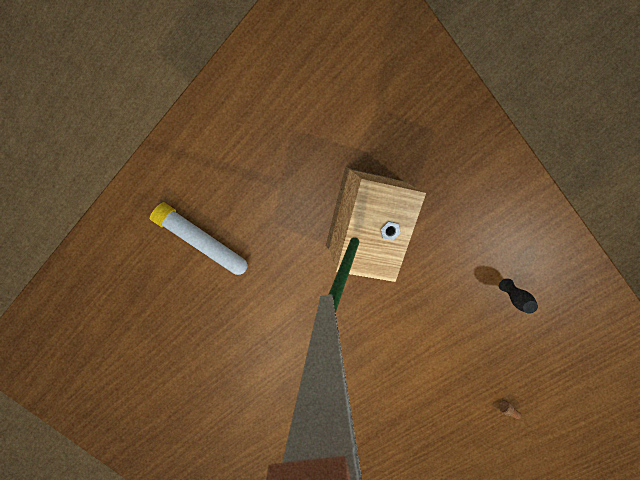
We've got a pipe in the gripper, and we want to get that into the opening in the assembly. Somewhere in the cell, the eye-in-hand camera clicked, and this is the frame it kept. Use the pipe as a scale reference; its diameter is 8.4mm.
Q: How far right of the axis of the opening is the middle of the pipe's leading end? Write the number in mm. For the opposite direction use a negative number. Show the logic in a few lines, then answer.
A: Tip at (354, 241), opening at (390, 231)
Gap along the axis ≈ 11.1 mm
Pushed straight in, it lands at (352, 237)
Its miss has a component of 38.1 px left
Scale that way ≈ 1.07 px/mm
Offset = 38.1 / 1.07 = 35.6 mm
Final answer: -35.6
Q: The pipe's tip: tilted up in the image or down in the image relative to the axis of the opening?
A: Up
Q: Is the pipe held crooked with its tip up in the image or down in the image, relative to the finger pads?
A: Up
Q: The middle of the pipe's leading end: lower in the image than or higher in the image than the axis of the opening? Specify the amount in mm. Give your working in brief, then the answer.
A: Tip at (354, 241), opening at (390, 231)
Gap along the axis ≈ 11.1 mm
Pushed straight in, it lands at (352, 237)
Its miss has a component of 4.8 px down in the image
Scale that way ≈ 1.03 px/mm
Offset = 4.8 / 1.03 = 4.7 mm
Final answer: Lower, 4.7 mm
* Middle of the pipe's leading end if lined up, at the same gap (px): (394, 235)
